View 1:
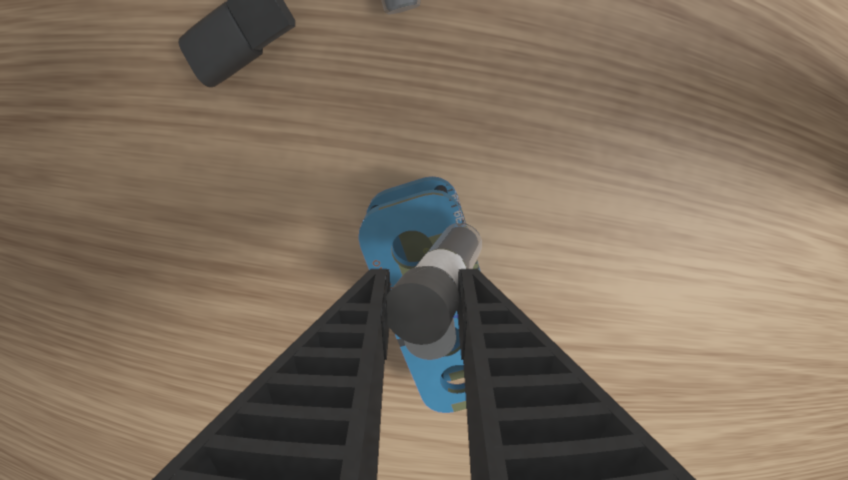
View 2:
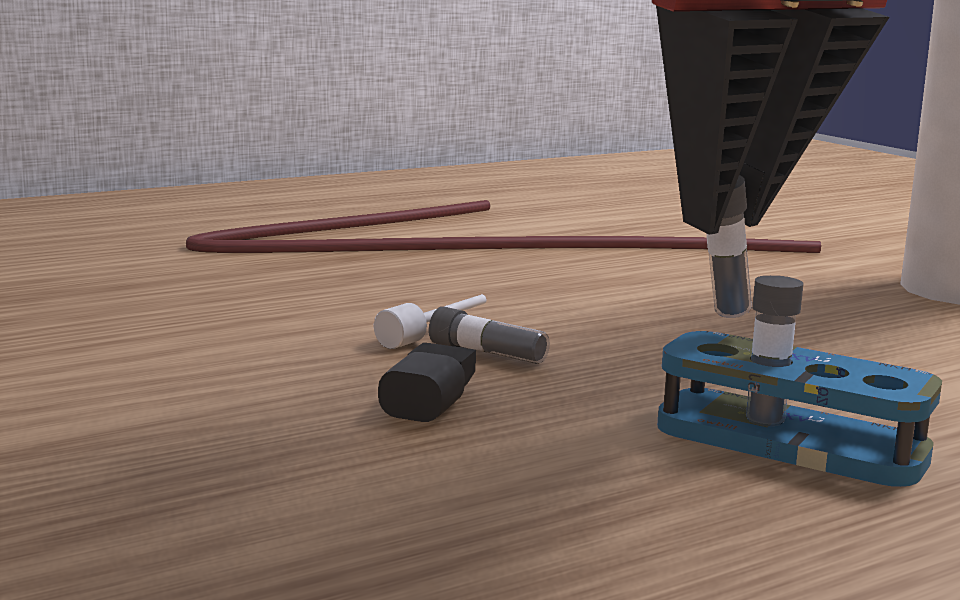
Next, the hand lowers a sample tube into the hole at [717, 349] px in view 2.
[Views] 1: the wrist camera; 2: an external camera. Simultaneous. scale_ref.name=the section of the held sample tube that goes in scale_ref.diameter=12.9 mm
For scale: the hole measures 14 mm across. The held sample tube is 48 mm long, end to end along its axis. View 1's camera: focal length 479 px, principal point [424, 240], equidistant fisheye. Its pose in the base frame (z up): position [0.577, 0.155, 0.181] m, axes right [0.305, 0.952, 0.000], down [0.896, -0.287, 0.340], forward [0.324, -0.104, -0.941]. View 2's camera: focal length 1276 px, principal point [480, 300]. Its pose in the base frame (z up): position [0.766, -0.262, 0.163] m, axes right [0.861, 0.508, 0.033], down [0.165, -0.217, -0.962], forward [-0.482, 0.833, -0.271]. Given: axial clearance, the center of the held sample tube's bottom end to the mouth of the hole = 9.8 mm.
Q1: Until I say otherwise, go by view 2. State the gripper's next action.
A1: Swing the sample tube's rear end 9° right and 14° away from the camera, pivoting on its tip. Move the sample tube 4.0 mm left and 16.6 mm towards the camera. Then slide it straight in.
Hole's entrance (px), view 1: [412, 250]
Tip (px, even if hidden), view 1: [462, 241]
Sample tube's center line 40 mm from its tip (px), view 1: [426, 298]
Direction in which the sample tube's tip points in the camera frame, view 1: [0.28, -0.33, 0.90]
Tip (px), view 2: [733, 309]
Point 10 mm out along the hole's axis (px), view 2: [720, 321]
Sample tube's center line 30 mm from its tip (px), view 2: [725, 231]
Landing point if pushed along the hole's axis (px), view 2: [731, 336]
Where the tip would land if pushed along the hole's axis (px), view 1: [460, 231]
